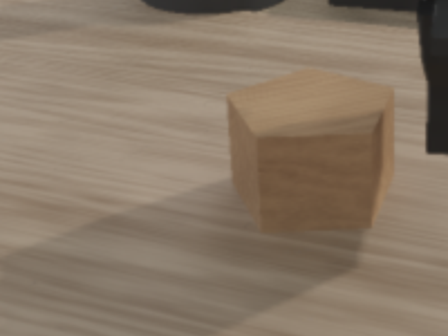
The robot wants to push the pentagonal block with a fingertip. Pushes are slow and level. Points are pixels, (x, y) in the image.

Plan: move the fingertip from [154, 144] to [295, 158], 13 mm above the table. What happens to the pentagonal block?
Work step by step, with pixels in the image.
In the image, it goes mostly right.
The center of mass is at [312, 148]. Projected to the push's height, it's at [313, 159].
The push's line passes through the center of mass.
Pushing right, through the center of mass, slides it with almost no turn.
Answer: It slides along with almost no turn.
